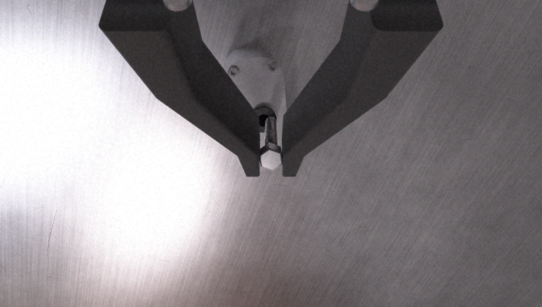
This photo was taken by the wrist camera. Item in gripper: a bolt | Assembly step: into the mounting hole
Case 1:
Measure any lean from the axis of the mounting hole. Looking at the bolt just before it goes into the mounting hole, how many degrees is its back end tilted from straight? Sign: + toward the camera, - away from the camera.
+3°

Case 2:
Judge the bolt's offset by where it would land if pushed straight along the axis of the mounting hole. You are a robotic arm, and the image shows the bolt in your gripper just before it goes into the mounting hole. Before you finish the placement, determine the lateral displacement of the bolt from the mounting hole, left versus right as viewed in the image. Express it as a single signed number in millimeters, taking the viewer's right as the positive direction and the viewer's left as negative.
+4 mm

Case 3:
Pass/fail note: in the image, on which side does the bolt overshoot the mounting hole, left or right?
Right

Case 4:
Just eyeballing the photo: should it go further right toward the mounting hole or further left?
It should go further left.

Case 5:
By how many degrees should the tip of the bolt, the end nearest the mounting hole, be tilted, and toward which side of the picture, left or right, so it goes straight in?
7° to the left

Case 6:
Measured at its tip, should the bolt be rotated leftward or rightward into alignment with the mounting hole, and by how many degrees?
Leftward, 7°
